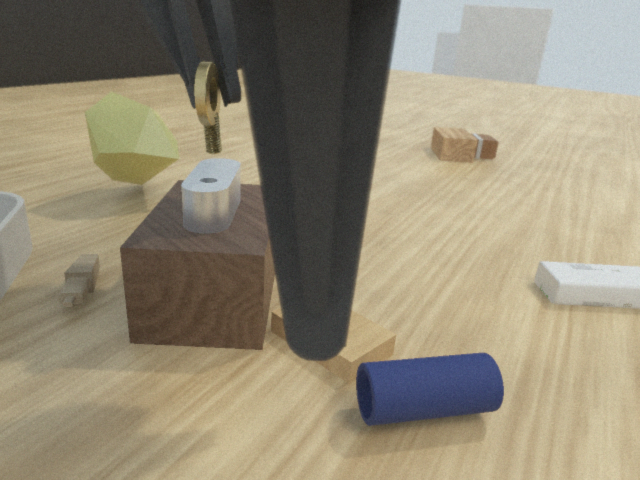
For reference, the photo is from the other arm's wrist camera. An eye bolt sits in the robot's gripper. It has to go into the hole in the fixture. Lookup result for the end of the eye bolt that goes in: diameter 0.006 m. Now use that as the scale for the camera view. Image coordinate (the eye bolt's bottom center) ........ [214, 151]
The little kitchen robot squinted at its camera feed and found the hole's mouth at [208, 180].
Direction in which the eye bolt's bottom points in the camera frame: [-0.03, 0.82, 0.57]
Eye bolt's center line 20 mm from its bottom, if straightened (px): [212, 95]
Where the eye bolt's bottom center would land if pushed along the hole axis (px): [214, 179]
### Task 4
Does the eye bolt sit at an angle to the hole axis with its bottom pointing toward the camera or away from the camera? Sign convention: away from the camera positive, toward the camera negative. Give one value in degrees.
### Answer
10
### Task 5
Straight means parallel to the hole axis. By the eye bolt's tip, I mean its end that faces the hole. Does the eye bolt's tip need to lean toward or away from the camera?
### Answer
It needs to lean toward the camera.
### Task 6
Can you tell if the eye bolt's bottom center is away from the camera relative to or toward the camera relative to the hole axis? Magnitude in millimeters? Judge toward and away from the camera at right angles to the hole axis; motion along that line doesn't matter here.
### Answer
1.2 mm away
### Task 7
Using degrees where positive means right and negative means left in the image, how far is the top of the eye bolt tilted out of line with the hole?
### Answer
-4°
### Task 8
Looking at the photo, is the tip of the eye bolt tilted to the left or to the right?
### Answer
To the right.
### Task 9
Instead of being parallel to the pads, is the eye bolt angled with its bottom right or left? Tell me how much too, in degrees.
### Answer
0°
